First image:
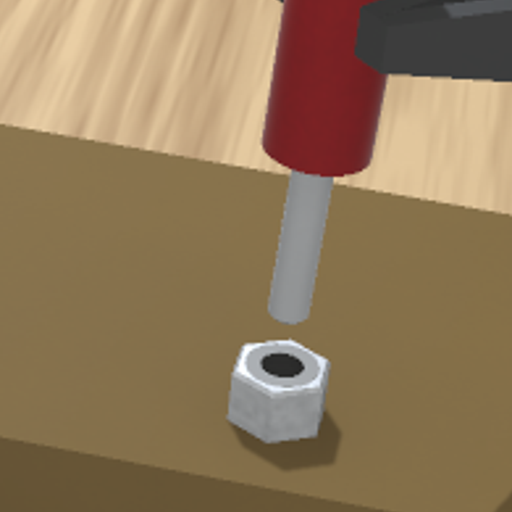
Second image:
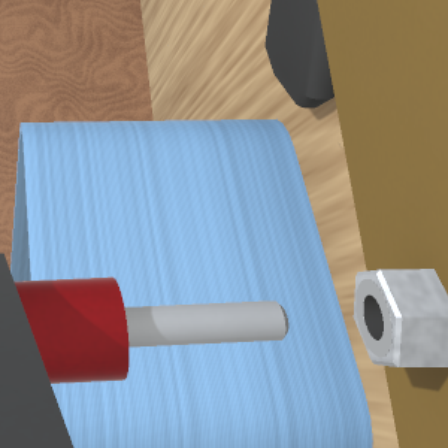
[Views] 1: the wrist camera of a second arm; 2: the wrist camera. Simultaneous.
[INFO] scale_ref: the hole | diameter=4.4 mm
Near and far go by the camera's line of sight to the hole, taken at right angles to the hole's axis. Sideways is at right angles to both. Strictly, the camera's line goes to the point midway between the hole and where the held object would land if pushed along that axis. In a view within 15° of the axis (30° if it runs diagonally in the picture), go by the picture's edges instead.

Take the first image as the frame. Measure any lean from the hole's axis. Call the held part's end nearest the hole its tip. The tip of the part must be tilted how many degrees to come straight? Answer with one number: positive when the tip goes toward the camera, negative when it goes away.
-2.0°
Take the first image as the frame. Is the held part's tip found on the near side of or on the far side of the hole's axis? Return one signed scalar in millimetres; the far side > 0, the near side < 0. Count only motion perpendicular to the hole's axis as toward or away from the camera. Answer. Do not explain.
-3.6
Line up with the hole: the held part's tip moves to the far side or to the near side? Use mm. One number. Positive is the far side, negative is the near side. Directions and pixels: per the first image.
+3.6
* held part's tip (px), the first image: (287, 316)
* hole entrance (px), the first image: (282, 365)
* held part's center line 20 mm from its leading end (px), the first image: (320, 129)
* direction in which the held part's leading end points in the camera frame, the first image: [-0.13, 0.79, 0.60]
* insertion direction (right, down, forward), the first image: [-0.09, 0.77, 0.63]
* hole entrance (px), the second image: (373, 317)
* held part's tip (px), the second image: (283, 320)
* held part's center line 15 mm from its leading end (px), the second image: (145, 326)
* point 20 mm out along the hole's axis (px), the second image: (179, 318)
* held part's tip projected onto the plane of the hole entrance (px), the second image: (358, 319)
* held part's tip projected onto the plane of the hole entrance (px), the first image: (278, 385)
